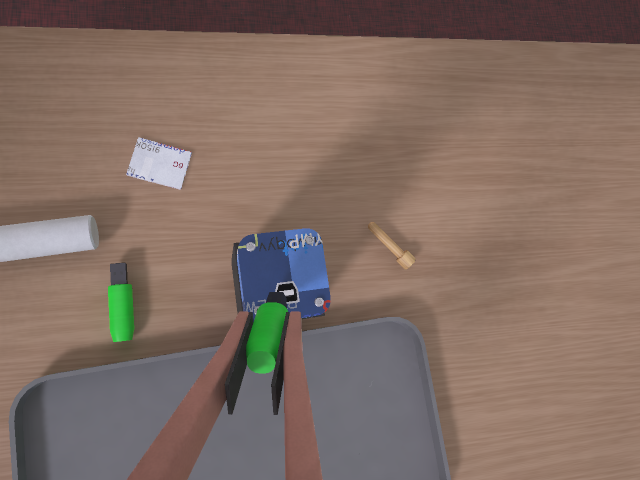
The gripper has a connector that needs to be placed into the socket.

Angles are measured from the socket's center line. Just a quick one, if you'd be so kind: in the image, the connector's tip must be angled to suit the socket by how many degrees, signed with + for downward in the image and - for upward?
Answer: +33°
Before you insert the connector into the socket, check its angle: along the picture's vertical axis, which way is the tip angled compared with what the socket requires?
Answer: Up
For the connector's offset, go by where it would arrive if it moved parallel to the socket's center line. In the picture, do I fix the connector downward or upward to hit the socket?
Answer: Fix it upward in the picture.
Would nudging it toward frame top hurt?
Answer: No
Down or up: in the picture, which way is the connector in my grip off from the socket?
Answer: down
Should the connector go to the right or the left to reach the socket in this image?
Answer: The right
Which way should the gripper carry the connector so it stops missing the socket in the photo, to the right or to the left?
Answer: It should carry it to the right.
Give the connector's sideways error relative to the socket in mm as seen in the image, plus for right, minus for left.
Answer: -5.0 mm
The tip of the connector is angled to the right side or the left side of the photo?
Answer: It is angled to the right side.
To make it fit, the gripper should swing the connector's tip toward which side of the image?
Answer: Left
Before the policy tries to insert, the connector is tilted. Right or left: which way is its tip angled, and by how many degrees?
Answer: Right, 12 degrees
